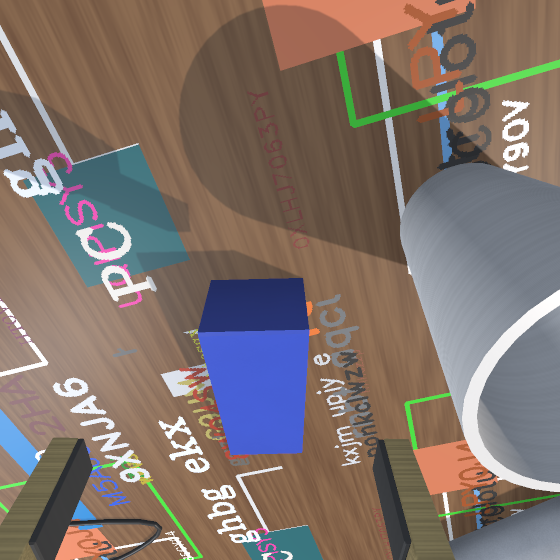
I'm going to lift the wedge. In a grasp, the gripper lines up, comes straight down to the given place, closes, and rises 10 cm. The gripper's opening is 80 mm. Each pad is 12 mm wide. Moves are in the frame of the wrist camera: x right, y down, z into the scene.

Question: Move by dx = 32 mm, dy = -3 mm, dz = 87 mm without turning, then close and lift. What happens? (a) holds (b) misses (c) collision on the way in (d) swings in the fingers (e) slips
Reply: c
